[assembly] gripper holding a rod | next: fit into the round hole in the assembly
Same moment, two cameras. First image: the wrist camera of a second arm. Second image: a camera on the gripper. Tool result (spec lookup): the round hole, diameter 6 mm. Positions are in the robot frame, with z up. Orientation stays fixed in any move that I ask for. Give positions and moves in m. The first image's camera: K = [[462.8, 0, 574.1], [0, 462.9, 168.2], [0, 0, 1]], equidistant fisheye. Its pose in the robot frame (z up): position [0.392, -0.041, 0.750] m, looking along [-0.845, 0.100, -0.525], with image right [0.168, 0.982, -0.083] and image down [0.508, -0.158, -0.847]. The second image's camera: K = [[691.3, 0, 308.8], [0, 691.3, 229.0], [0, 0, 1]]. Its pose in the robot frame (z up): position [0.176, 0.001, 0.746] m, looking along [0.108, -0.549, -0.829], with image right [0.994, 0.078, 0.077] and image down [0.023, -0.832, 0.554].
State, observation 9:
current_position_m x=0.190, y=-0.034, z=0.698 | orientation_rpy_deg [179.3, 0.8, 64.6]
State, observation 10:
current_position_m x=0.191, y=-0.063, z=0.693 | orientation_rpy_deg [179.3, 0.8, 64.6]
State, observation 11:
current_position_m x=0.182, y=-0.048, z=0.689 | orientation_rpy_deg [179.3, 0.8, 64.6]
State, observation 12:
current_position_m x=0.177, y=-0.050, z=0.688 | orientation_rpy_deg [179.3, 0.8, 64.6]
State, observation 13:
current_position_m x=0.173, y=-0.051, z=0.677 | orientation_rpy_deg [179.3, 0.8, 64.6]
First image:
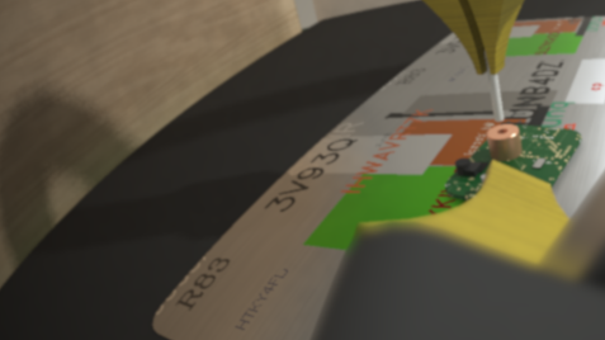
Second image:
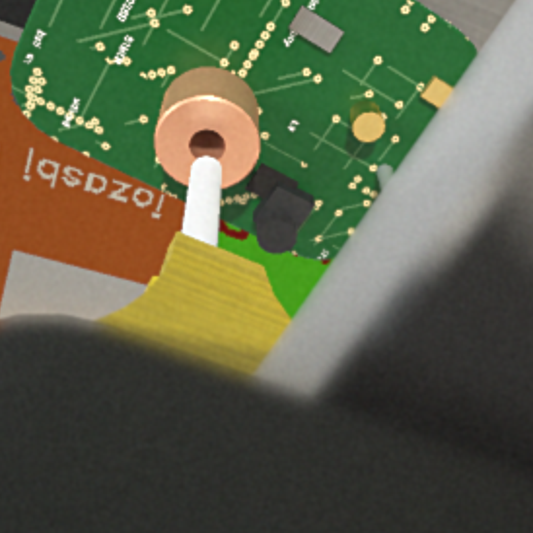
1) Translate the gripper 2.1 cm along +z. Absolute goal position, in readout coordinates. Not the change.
x=0.173, y=-0.051, z=0.698
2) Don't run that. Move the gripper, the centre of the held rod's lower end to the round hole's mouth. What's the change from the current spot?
x=0.000, y=0.001, z=-0.007
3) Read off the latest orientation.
[179.3, 0.8, 64.6]
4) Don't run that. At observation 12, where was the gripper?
x=0.177, y=-0.050, z=0.688
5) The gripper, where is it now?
x=0.173, y=-0.051, z=0.677
